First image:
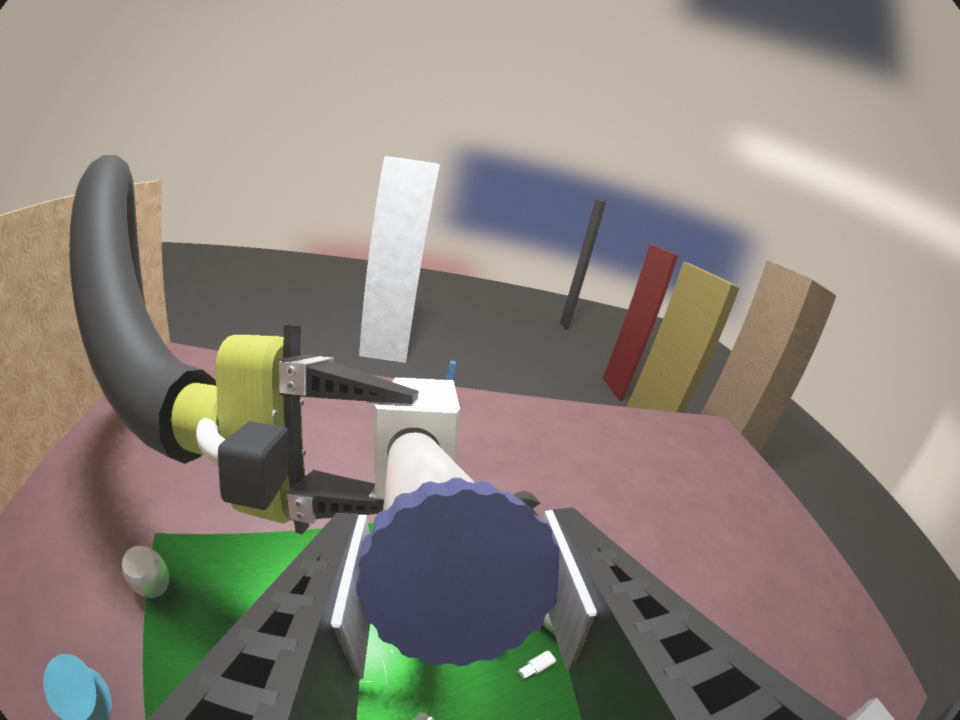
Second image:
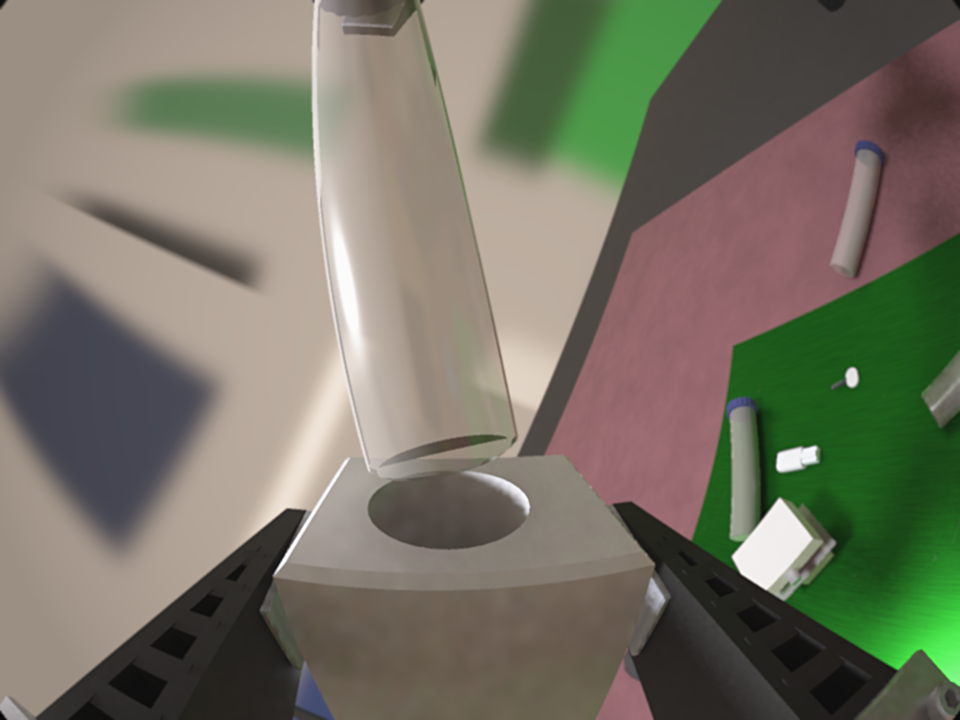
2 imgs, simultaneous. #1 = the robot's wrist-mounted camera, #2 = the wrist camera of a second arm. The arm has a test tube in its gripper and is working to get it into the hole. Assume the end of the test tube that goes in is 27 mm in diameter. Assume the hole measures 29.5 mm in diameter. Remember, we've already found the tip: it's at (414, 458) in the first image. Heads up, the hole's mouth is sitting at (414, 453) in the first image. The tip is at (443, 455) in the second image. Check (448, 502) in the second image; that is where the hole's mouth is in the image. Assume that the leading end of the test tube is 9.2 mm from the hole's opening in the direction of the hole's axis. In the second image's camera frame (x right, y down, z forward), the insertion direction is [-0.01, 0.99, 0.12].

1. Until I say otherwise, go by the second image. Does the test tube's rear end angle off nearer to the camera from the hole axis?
no
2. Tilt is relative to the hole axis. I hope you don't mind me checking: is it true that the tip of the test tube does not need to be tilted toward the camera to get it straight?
Yes
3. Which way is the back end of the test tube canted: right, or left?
It's canted left.
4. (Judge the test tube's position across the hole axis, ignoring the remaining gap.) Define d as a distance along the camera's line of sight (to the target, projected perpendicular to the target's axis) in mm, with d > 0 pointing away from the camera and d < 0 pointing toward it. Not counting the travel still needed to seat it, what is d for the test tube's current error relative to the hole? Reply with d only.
0.9
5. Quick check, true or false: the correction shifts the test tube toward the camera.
True
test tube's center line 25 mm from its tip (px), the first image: (417, 467)
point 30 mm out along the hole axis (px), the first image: (410, 475)
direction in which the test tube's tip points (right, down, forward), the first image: [-0.23, 0.11, 0.97]
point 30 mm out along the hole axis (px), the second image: (446, 337)
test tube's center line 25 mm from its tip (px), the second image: (413, 315)
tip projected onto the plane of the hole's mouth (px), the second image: (444, 500)
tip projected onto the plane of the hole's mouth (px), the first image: (415, 452)
